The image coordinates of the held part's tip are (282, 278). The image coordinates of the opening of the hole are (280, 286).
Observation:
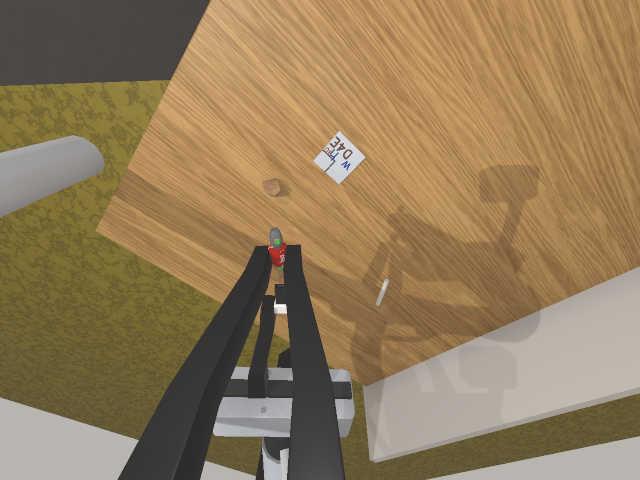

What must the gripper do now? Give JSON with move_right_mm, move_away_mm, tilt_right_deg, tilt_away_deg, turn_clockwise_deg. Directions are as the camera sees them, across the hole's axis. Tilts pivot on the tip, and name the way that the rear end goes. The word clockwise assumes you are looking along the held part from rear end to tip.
{"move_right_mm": -1.7, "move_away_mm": 0.1, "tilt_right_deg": 3, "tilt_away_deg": 3, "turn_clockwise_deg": 20}
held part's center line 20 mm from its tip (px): (278, 255)
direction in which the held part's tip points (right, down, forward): [0.03, 0.80, 0.60]
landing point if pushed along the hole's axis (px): (283, 286)
